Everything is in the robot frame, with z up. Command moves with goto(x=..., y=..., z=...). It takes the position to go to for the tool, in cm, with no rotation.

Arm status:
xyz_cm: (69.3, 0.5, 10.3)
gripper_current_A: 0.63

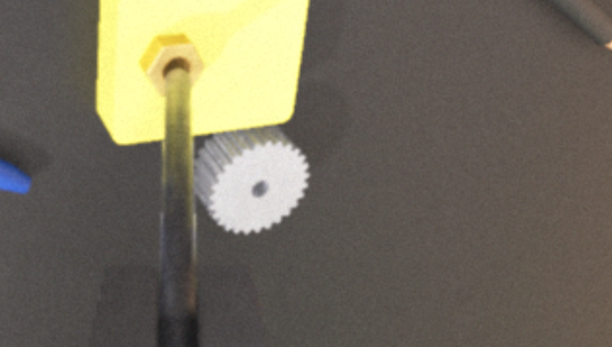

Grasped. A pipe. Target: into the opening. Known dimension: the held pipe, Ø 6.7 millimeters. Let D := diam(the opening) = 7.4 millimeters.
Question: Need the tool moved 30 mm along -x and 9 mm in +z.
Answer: goto(x=66.3, y=0.5, z=11.2)

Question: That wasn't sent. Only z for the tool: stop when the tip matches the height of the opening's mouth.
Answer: goto(x=69.3, y=0.5, z=10.0)
